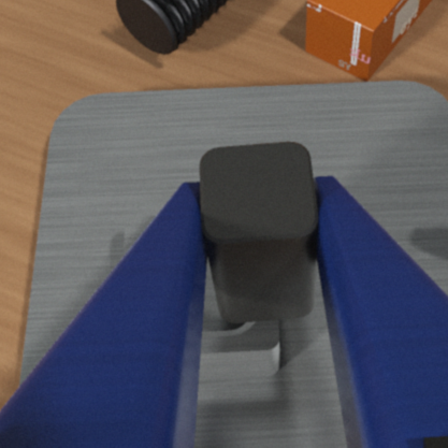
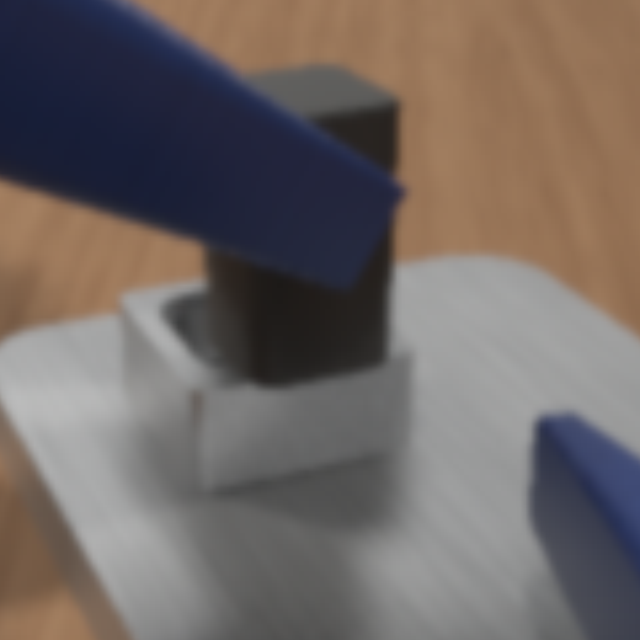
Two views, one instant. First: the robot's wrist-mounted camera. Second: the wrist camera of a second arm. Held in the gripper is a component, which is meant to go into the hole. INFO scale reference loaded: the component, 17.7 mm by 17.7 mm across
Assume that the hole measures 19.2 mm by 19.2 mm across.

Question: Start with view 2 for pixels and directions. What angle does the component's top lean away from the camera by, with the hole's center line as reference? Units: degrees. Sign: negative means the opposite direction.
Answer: 1
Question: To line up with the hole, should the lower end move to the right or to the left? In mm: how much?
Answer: 4.0 mm left
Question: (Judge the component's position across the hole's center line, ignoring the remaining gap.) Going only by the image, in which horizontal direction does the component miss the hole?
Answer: Rightward
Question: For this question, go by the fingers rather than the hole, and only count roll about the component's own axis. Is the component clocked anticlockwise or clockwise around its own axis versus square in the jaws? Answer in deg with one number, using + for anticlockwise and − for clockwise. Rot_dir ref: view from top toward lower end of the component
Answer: 2
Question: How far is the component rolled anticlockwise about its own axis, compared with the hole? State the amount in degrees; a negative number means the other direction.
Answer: 2
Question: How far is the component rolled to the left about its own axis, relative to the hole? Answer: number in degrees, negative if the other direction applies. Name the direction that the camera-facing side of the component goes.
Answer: -2
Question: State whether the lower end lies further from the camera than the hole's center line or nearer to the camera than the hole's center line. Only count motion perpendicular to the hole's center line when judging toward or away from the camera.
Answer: Nearer
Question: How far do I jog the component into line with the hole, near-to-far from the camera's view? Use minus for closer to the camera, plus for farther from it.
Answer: +11.7 mm
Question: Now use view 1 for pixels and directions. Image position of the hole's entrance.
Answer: [199, 280]
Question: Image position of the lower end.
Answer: [264, 277]
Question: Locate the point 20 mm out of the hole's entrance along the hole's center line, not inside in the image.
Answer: [188, 227]
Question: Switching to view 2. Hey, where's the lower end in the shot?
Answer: [296, 349]
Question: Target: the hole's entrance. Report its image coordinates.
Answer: [263, 321]
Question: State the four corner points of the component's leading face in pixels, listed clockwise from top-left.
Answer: [202, 334], [327, 309], [394, 365], [261, 394]
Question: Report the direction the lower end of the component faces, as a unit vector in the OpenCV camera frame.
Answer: [0.02, 0.87, 0.48]
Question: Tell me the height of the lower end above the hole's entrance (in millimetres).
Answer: 2.1
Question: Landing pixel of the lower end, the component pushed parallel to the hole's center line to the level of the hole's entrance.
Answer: [295, 365]
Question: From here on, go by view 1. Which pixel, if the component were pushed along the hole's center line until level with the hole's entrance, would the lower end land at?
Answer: [264, 282]
